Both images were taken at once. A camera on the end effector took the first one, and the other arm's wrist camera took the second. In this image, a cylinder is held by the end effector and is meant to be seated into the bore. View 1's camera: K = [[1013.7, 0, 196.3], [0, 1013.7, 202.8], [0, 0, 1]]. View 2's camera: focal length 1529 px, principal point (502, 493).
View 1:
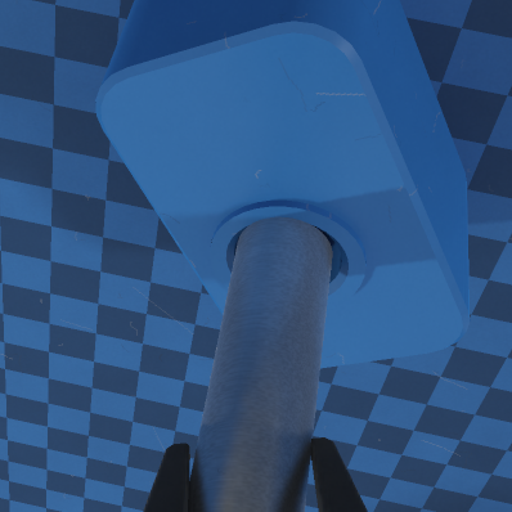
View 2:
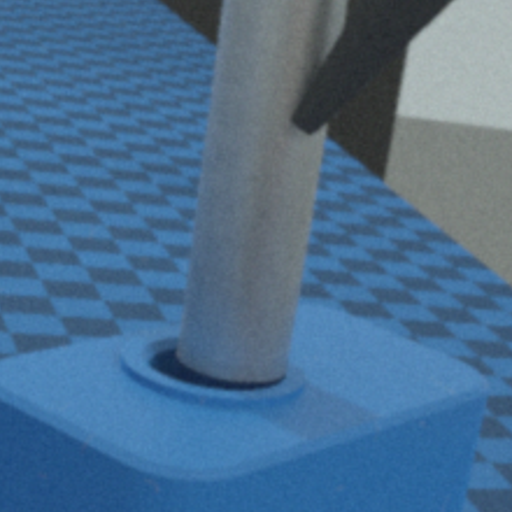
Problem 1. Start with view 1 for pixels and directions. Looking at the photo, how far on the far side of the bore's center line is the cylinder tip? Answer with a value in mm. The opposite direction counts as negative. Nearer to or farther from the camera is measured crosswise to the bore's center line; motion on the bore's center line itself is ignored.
-3.8
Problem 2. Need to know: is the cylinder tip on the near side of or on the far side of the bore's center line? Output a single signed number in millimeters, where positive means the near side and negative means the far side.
3.8
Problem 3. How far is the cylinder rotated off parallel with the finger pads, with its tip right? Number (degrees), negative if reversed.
10
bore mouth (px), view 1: (286, 262)
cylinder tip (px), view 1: (284, 251)
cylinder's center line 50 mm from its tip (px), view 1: (253, 451)
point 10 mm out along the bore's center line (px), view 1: (281, 297)
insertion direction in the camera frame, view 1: [0.17, -0.69, 0.70]
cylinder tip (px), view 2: (232, 361)
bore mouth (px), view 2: (214, 363)
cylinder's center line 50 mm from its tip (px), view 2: (271, 94)
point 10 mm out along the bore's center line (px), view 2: (221, 312)
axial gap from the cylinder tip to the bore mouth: 0.1 mm
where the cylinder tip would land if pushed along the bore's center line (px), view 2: (232, 361)
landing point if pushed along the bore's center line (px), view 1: (284, 250)
